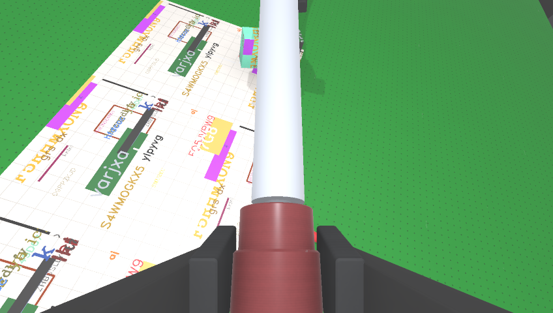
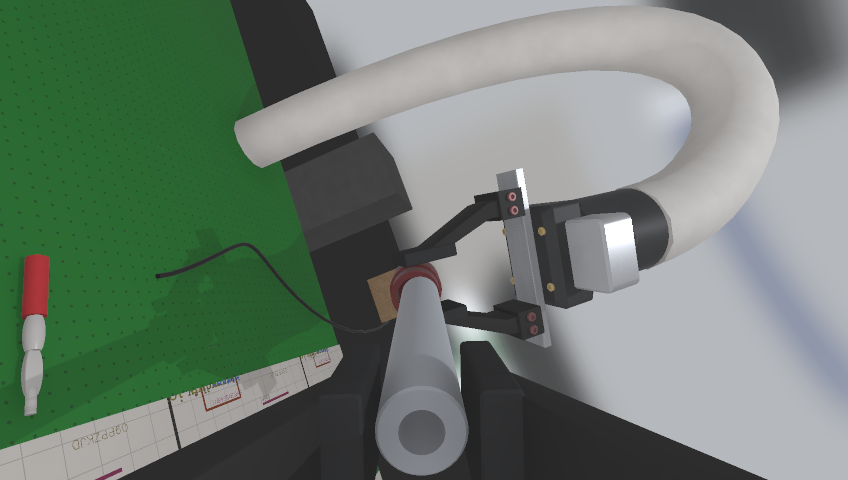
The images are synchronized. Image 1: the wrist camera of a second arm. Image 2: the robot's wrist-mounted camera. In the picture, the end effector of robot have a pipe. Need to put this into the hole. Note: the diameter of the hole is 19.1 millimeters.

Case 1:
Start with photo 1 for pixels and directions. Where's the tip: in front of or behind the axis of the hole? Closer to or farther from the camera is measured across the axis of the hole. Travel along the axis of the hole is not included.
In front

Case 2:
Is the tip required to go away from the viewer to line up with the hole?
Yes

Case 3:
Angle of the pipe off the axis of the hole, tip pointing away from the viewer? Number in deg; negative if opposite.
0

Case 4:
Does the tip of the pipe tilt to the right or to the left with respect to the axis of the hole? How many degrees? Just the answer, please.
0°

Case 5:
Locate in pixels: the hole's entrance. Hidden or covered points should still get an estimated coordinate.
(276, 209)

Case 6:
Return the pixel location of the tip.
(277, 202)

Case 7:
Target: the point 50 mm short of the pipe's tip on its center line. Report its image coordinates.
(278, 86)

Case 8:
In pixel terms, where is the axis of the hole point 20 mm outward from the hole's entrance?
(276, 157)

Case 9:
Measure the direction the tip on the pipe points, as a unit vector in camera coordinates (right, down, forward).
[-0.01, 0.92, -0.38]

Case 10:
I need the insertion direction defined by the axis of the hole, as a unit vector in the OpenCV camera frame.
[0.00, 0.93, -0.38]

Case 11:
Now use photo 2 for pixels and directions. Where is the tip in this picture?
(420, 294)

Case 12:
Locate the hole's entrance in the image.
(415, 295)

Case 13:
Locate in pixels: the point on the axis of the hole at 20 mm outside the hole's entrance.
(415, 305)

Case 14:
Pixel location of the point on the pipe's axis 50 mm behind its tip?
(420, 322)

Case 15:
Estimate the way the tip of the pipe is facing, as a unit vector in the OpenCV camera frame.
[-0.01, -0.08, 1.00]

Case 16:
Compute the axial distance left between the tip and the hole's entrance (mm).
2.0 mm

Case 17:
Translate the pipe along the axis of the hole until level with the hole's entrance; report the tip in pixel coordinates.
(420, 293)

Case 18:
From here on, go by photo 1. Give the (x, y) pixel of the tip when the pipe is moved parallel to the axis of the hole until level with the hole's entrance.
(277, 208)

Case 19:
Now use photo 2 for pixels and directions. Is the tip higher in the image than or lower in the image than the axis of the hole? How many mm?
Higher, 0.9 mm

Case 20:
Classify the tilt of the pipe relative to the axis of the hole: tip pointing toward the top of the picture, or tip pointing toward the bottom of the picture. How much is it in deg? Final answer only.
0°

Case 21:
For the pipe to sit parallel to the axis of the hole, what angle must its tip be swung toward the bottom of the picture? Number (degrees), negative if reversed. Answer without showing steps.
0

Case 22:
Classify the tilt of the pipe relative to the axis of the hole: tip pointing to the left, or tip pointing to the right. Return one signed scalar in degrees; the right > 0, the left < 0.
0

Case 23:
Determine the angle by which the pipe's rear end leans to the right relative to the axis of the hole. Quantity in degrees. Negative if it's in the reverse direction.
0
